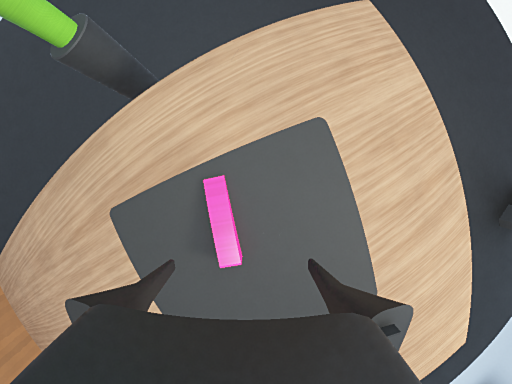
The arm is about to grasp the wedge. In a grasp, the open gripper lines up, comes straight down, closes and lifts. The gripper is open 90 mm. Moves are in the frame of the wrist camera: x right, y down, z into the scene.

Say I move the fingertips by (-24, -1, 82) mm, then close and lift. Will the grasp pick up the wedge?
No.

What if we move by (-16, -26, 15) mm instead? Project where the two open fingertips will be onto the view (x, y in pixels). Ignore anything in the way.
(161, 223) and (282, 223)

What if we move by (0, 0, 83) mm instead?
(203, 239) and (289, 238)

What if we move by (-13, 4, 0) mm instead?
(158, 267) and (289, 269)

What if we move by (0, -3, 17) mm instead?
(182, 253) and (302, 252)

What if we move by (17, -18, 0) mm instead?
(196, 240) and (332, 237)

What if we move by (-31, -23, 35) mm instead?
(154, 222) and (260, 223)

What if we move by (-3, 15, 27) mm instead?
(184, 270) and (295, 270)

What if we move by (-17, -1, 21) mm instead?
(164, 253) and (280, 255)
